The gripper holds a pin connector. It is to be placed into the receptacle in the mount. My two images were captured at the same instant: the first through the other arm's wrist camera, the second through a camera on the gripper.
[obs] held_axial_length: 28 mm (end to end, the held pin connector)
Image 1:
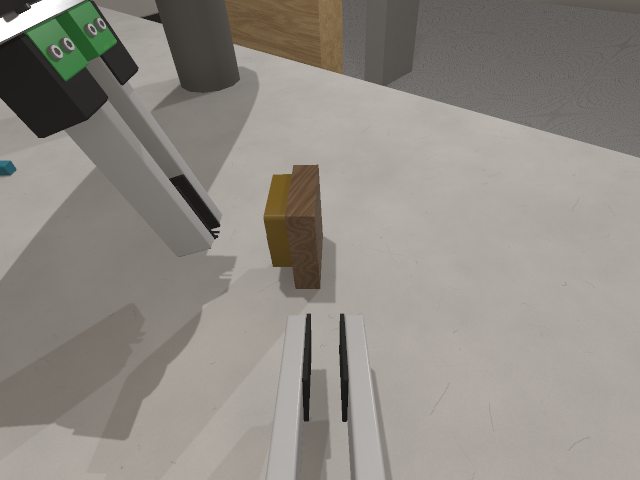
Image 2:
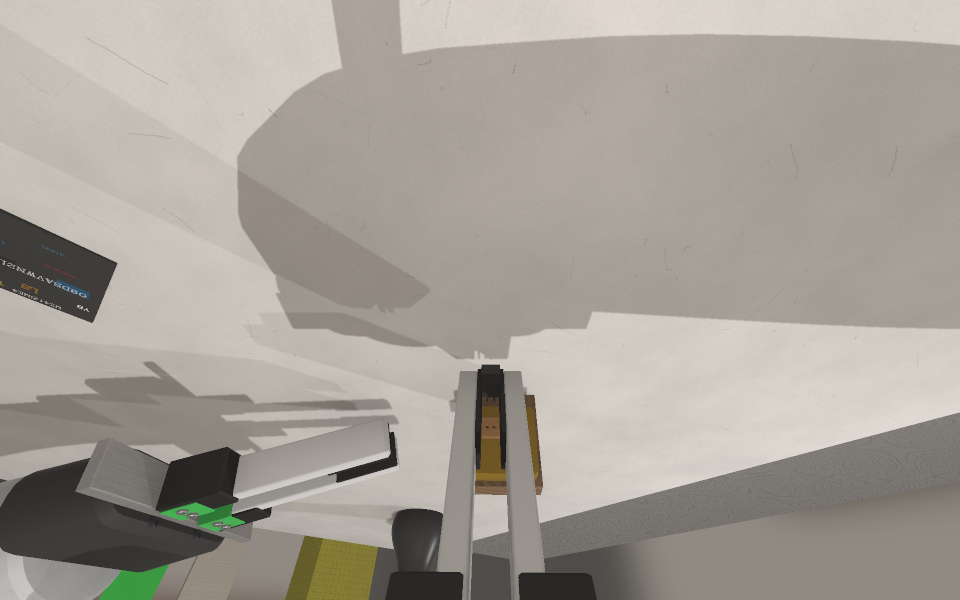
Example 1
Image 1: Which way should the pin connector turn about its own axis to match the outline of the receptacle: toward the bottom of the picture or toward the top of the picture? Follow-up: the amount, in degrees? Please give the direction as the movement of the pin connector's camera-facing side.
Can't tell exactly from this view: probably between 3° up and 25° down. A closer look or another angle would help.
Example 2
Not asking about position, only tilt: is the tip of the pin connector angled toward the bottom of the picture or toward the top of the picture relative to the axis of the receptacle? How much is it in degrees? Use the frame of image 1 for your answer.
Can't tell exactly from this view: somewhere between 5° up and 23° down. A closer look or another angle would help.
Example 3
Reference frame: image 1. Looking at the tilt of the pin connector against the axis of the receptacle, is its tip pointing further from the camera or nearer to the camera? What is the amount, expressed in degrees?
Hard to tell from this view: probably between 7° nearer and 22° further. A closer look or another angle would help.
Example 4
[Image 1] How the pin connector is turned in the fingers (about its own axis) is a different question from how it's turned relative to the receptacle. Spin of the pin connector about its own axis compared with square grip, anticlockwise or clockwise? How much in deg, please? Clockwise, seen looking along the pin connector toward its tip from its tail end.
Unclear from this view: probably between 23° clockwise and 5° anticlockwise. I'd look again from closer, or from another side.
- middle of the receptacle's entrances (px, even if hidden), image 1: (269, 233)
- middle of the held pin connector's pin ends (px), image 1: (218, 234)
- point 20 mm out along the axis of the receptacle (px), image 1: (233, 234)
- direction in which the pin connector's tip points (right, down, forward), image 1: [1.00, 0.00, -0.06]
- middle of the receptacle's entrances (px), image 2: (490, 426)
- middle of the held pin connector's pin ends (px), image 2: (490, 401)
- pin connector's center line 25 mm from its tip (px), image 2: (490, 372)
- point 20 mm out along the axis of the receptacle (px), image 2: (490, 408)
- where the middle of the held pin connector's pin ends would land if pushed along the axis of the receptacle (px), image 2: (490, 426)
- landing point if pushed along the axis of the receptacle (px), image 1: (269, 233)
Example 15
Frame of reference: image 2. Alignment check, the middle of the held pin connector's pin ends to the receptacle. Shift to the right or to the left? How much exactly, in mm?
0.0 mm
